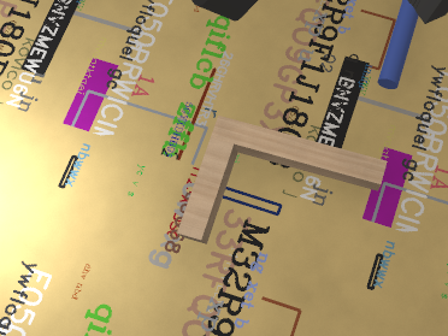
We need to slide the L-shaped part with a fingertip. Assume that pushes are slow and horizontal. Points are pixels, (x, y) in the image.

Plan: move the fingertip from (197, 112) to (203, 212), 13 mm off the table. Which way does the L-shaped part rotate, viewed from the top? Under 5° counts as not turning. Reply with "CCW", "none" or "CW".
CCW
